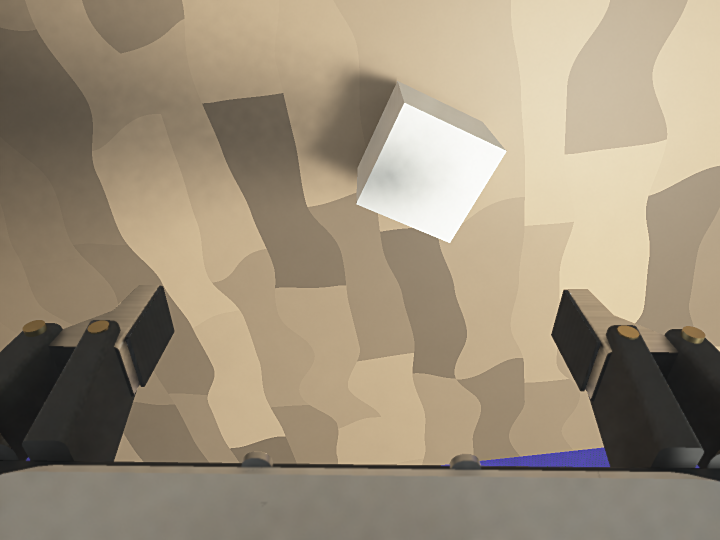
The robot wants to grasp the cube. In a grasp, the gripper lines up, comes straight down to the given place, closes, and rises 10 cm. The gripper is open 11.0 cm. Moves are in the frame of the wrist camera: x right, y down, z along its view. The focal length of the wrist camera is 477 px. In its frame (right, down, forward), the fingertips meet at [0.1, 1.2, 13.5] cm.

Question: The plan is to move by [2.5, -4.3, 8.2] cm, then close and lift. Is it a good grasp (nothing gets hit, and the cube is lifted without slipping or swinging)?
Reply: Yes

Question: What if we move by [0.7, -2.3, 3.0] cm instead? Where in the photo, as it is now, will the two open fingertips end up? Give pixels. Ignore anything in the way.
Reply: [223, 236] and [539, 239]

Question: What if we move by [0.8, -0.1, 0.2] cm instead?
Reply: [200, 306] and [582, 310]

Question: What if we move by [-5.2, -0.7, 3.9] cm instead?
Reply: [71, 279] and [370, 282]

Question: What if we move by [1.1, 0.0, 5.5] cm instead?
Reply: [252, 297] and [527, 300]
